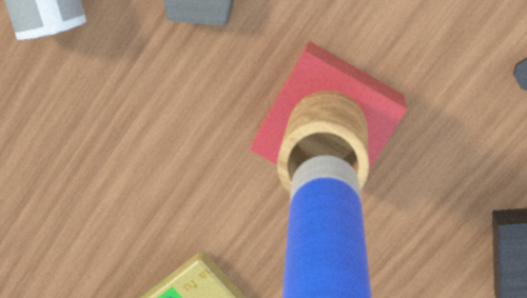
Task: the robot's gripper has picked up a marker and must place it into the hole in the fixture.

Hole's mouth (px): (322, 166)
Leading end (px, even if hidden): (325, 186)
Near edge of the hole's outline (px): (326, 132)
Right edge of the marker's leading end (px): (354, 188)
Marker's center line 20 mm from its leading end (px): (325, 224)
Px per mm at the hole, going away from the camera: 4.3
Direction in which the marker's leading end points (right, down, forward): [0.03, -0.40, 0.92]
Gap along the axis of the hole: 1.1 cm
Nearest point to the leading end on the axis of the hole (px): (321, 181)
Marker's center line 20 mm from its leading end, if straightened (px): (321, 218)
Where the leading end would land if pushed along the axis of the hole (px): (327, 170)

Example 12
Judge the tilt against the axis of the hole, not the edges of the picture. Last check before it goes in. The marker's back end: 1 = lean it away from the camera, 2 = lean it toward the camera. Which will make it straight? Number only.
2

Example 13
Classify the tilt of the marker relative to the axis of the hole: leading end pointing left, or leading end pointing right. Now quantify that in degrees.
3° left

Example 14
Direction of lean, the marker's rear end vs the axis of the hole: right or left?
Right

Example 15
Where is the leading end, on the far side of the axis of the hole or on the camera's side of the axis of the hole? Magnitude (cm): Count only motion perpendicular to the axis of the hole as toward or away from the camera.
0.1 cm to the far side

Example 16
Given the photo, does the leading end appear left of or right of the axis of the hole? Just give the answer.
Right

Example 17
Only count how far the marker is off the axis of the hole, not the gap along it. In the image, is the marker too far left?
No
